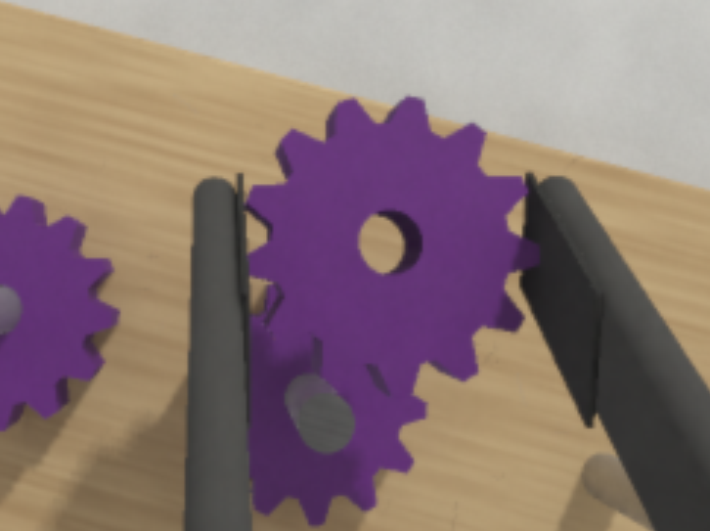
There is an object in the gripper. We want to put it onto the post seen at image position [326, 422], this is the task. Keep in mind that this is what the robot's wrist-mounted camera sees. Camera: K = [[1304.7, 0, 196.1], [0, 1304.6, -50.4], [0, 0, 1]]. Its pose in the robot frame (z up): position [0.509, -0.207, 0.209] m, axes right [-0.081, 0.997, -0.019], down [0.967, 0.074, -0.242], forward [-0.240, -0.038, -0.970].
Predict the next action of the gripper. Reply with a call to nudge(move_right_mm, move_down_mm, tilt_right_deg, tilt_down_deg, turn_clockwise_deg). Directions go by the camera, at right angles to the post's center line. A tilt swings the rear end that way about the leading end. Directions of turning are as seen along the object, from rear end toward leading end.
nudge(-7.3, 23.7, 0, 0, 0)

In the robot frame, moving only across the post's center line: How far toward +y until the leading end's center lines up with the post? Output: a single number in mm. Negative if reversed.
-5.4

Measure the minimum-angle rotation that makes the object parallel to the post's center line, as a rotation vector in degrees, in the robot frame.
[0, 0, 0]

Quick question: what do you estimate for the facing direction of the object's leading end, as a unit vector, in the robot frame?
[0.00, -0.01, -1.00]

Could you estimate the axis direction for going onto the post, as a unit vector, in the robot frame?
[0.00, 0.00, -1.00]

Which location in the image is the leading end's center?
(374, 245)

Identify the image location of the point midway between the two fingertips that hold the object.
(382, 230)

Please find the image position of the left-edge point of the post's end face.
(297, 422)

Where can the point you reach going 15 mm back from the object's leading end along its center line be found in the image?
(388, 242)

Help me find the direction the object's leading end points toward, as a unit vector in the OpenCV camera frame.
[0.01, 0.24, 0.97]

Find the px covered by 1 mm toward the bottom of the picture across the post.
7.7

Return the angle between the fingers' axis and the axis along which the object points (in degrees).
28°

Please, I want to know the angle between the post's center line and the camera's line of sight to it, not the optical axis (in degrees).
7°

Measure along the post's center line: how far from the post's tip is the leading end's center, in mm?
Can't tell exactly when looking along the axis: probably 0 to 7 mm. A look from the side would help.

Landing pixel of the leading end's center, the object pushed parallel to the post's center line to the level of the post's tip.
(374, 245)

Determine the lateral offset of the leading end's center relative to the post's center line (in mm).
24.9 mm
